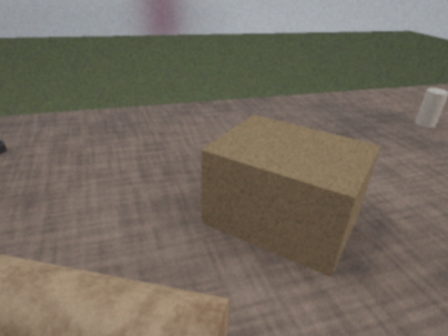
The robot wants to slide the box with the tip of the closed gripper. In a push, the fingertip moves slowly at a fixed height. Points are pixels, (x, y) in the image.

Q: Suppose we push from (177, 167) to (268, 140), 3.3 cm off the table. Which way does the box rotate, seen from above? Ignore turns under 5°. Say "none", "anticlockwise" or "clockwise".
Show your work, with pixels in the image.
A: In the image, it goes mostly right.
The center of mass is at (287, 185). Projected to the push's height, it's at (289, 174).
The push's line passes above the center of mass.
Pushing right, above the center of mass, turns it clockwise.
Answer: clockwise
